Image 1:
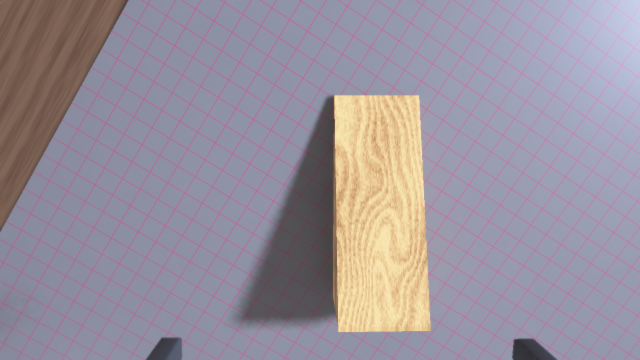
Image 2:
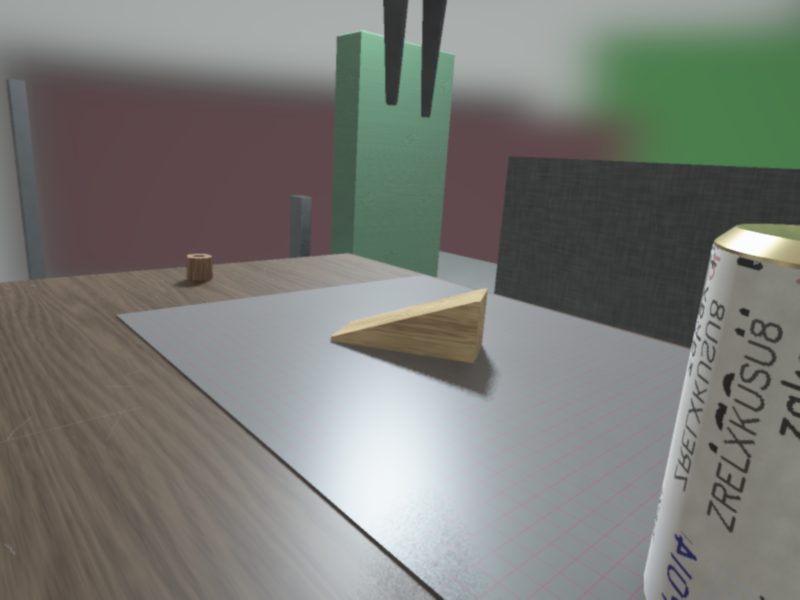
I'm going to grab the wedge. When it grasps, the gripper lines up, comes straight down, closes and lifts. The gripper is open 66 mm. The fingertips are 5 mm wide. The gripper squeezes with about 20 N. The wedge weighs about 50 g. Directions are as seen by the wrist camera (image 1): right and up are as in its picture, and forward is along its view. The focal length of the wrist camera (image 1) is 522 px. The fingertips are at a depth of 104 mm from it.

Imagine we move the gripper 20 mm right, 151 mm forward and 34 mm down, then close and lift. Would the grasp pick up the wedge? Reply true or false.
false

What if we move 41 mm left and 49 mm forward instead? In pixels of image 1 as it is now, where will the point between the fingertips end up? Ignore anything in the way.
(200, 294)

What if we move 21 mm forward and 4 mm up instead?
(344, 302)
